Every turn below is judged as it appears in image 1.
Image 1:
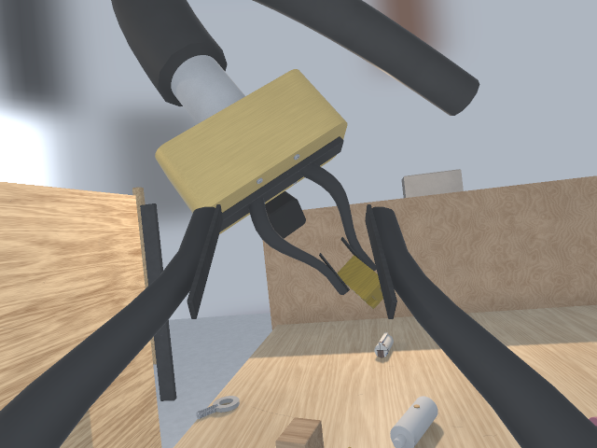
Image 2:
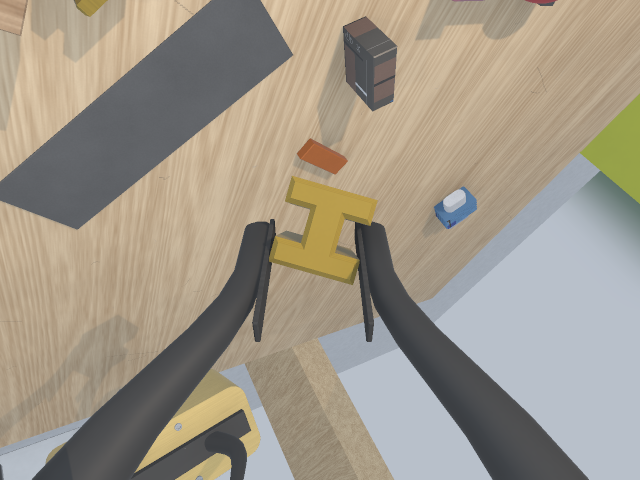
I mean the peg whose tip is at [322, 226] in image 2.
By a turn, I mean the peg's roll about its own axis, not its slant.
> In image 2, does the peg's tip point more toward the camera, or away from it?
away

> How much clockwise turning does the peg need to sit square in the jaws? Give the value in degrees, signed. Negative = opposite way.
16
